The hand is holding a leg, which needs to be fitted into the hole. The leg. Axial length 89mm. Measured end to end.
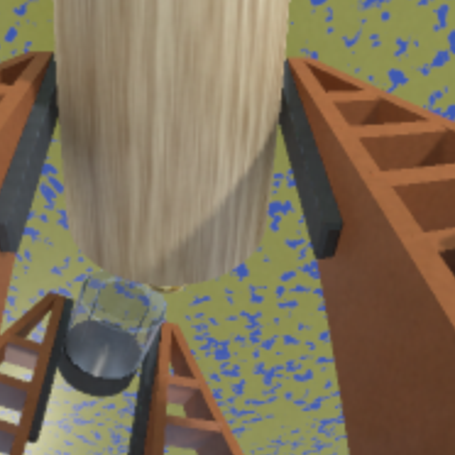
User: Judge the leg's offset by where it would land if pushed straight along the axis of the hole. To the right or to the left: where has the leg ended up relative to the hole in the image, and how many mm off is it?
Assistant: To the right, 4.7 mm
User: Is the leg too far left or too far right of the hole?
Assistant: right
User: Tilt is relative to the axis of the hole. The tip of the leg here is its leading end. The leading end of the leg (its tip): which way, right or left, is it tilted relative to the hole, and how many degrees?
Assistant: Right, 14°
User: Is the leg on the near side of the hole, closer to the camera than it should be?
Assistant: Yes
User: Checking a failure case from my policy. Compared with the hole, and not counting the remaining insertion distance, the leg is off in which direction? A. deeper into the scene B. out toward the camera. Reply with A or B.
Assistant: B
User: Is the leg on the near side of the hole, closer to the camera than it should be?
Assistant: Yes
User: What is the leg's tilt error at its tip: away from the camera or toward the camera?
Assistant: The tip is off by 9° away from the camera.
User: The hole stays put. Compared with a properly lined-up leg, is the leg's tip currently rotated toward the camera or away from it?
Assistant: The tip is rotated 9° away from the camera.
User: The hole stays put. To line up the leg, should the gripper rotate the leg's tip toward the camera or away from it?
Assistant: Rotate the tip 9° toward the camera.
